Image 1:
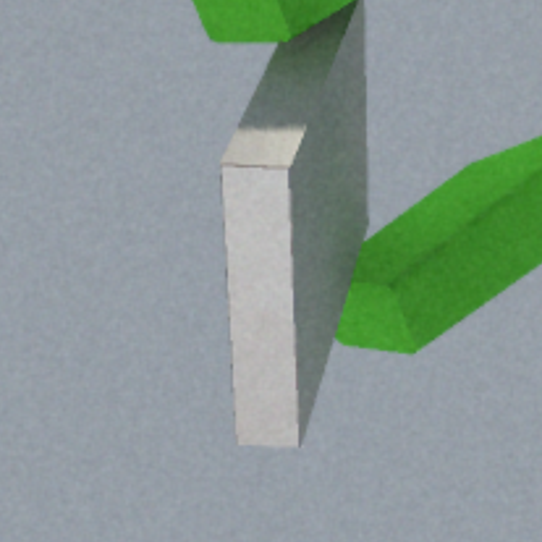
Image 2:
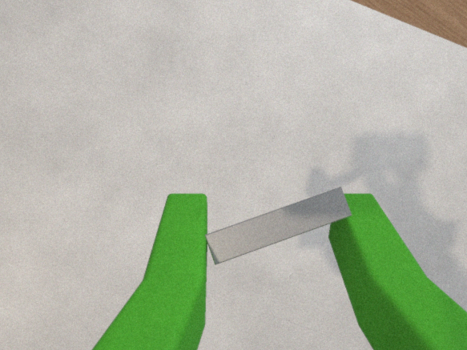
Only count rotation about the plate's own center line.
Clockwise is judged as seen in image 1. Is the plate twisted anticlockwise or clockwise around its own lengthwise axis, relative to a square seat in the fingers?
clockwise

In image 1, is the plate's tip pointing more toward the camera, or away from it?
toward
